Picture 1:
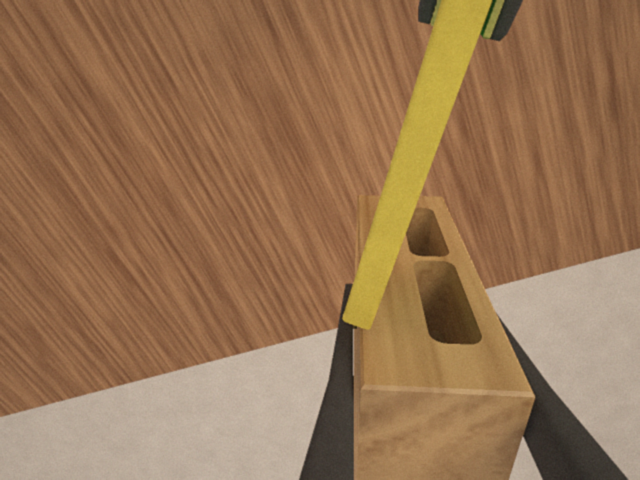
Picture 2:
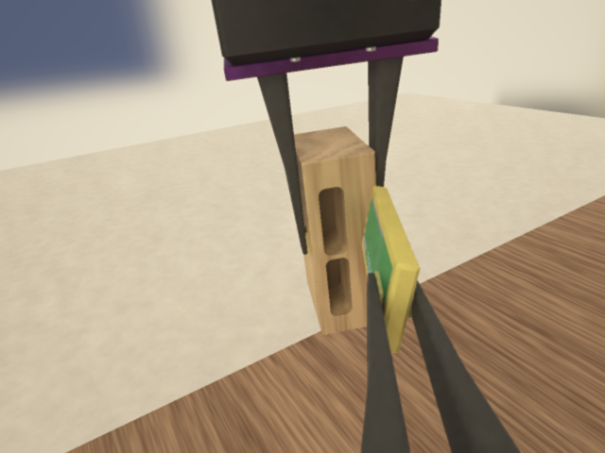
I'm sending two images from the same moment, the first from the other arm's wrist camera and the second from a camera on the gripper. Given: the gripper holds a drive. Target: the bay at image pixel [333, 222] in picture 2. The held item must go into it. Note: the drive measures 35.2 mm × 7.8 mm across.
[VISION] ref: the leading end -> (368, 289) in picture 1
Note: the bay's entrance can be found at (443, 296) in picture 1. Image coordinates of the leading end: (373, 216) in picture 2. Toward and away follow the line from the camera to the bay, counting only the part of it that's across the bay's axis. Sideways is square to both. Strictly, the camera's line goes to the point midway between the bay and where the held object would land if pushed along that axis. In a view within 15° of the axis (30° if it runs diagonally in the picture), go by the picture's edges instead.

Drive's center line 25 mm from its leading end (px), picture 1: (392, 219)
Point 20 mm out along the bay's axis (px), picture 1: (452, 236)
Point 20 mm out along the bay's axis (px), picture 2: (342, 239)
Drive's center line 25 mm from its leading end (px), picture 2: (378, 234)
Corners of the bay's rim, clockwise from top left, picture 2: (317, 189), (343, 185), (348, 252), (324, 256)
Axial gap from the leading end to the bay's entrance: 2 mm
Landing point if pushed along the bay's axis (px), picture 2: (372, 215)
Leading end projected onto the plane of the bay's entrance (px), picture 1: (368, 295)
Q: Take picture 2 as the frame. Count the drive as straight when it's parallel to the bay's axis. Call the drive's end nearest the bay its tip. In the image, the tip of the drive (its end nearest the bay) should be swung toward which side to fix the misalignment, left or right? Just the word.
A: left
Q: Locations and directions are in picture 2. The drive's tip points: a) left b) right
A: b
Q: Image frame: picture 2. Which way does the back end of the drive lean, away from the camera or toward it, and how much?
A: Toward the camera, 10 degrees.
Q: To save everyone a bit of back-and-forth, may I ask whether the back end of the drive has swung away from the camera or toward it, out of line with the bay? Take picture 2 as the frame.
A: Toward
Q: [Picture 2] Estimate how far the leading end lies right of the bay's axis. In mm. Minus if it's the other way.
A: +20
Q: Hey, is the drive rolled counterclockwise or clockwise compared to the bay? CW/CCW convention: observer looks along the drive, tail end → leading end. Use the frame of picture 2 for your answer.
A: Clockwise
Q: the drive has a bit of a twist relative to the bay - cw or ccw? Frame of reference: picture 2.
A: cw
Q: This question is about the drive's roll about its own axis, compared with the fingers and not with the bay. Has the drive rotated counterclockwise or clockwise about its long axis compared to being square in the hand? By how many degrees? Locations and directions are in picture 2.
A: 7 degrees clockwise
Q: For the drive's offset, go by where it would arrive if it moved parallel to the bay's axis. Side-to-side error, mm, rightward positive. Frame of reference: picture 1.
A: -22 mm
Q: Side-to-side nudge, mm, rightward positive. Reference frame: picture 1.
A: 22 mm
